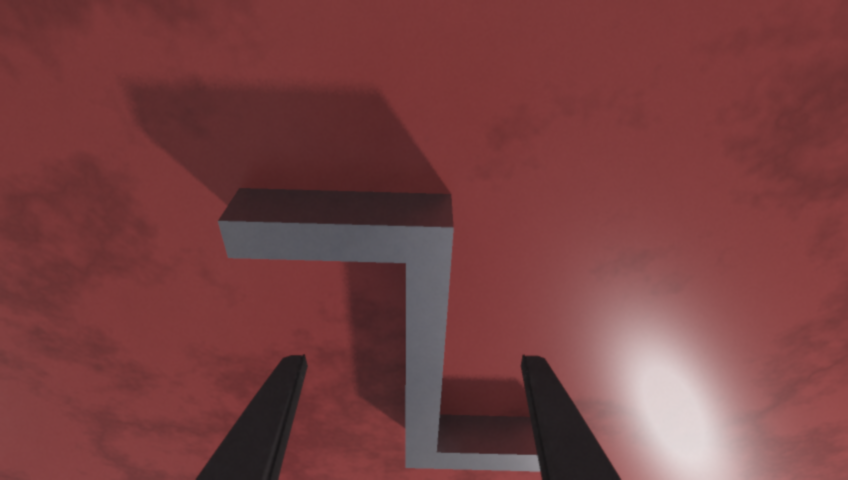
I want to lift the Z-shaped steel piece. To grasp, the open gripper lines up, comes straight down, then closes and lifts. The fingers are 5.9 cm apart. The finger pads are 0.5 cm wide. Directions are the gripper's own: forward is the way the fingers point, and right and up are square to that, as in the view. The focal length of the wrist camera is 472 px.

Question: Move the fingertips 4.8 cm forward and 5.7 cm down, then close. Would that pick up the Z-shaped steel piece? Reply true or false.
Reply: true

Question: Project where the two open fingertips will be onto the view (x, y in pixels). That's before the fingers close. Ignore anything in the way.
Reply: [352, 358] and [490, 358]

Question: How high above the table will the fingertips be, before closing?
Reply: 1.3 cm

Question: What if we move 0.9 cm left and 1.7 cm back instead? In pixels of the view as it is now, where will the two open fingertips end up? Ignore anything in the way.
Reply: [256, 413] and [495, 414]

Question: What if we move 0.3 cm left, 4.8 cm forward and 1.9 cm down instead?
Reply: [332, 293] and [487, 293]
